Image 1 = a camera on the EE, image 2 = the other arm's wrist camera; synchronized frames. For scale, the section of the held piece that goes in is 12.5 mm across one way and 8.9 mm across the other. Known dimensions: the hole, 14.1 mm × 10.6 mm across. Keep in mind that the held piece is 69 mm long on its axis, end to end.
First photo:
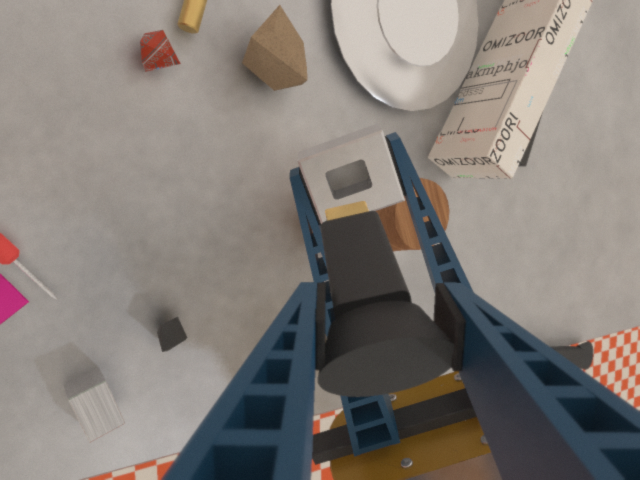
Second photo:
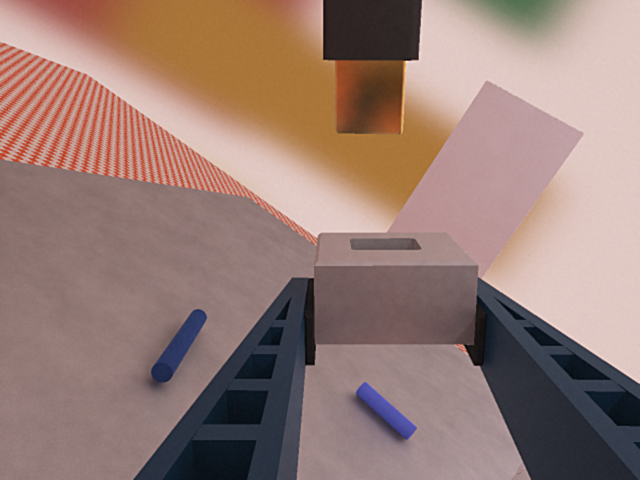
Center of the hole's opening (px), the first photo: (348, 179)
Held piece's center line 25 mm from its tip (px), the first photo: (358, 256)
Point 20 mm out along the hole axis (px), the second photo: (386, 146)
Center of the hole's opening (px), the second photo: (384, 243)
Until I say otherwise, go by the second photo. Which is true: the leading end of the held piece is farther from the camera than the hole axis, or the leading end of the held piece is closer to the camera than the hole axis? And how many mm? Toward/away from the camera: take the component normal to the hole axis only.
5 mm closer
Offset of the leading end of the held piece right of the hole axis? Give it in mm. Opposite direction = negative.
-3
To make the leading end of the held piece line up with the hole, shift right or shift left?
Right
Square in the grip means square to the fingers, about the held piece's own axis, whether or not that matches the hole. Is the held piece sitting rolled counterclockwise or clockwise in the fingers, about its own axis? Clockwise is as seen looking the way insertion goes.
Counterclockwise
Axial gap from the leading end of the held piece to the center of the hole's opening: 23 mm
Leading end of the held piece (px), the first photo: (347, 217)
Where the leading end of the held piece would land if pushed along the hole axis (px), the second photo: (368, 249)
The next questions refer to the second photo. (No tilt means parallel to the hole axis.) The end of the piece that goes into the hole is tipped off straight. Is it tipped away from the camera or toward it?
away
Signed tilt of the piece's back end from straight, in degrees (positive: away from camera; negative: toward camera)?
-8°
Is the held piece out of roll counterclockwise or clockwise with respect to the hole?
Clockwise
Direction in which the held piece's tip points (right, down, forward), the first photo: [-0.07, -0.45, 0.89]
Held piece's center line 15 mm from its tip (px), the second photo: (372, 46)
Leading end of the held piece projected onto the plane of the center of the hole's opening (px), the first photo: (343, 197)
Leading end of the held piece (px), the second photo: (369, 130)
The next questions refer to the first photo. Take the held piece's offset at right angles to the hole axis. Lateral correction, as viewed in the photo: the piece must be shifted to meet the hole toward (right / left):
Right
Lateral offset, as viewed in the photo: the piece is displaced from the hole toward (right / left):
Left
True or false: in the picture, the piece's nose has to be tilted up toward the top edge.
False
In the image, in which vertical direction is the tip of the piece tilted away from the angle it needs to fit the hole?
Up
